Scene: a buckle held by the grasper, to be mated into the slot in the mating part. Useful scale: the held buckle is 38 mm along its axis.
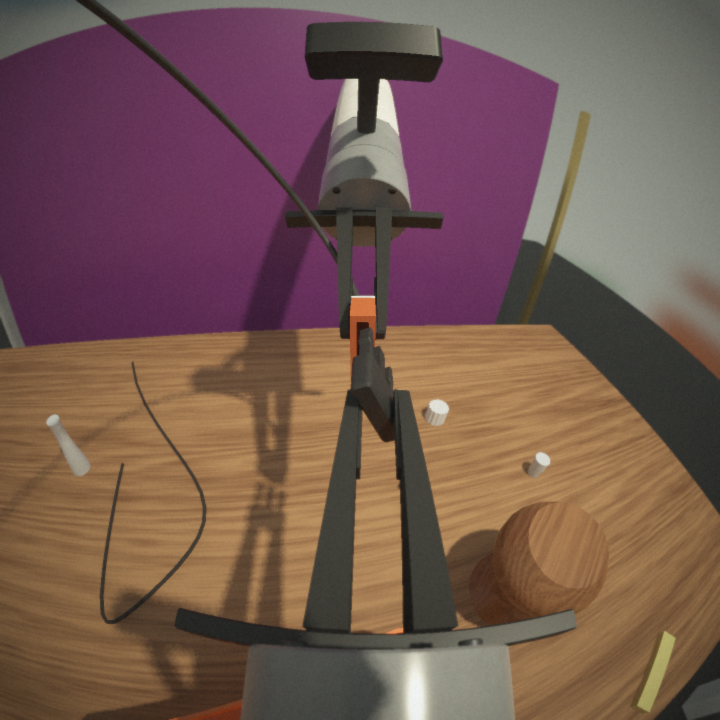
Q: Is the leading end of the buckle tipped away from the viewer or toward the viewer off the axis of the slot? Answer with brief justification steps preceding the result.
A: If it were straight, the buckle would be seen about 31° from end-on
It's seen about 38° from end-on
Its back end leans 38 - 31 = 7° away from the viewer, so its leading end points toward the viewer
Answer: Toward
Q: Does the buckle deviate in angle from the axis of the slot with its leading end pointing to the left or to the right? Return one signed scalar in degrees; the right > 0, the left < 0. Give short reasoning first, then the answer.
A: Leading end at [376, 351]
30 mm back along its center line: [377, 400]
If it were straight, that would be at [378, 393]
The difference has a component of 1.3 px to the left
At about 2.69 px/mm, that's 1.3 / 2.69 = 0.5 mm
Its back end leans asin(0.5 / 30) = 1° that way, so its leading end points to the right
Answer: +1
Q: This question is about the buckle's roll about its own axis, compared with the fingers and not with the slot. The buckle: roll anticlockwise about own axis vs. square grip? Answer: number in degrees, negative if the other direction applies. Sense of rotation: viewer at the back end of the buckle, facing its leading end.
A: +23
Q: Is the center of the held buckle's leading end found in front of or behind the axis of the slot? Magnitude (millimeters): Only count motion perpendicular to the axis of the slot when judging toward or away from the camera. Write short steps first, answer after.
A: Leading end at [376, 351], slot at [362, 349]
Gap along the axis ≈ 10.3 mm
Pushed straight in, it lands at [376, 339]
Its miss has a component of 9.9 px toward the viewer
Scale that way ≈ 1.85 px/mm
Offset = 9.9 / 1.85 = 5.4 mm
Answer: In front, 5.4 mm
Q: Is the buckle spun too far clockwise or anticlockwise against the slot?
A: anticlockwise
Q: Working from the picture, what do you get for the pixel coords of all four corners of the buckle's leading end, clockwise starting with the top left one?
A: [359, 330], [371, 326], [392, 370], [382, 373]
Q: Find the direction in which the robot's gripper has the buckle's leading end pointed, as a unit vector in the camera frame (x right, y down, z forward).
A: [0.02, -0.63, 0.77]
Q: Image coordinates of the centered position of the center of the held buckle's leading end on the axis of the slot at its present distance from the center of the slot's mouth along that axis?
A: [362, 361]
